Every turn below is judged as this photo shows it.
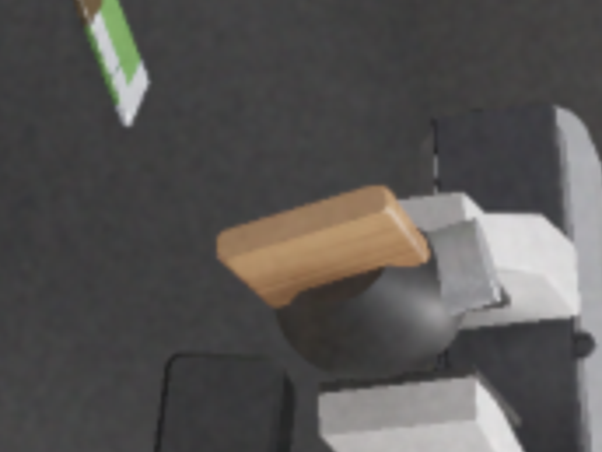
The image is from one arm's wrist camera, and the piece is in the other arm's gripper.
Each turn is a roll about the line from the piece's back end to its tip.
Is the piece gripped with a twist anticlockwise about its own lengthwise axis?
Yes
